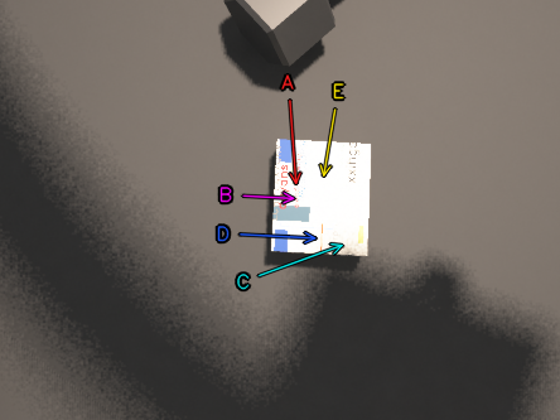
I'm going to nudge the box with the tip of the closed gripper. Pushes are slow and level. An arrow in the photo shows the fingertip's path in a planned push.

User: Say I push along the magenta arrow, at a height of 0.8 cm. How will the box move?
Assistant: It slides along with almost no turn.
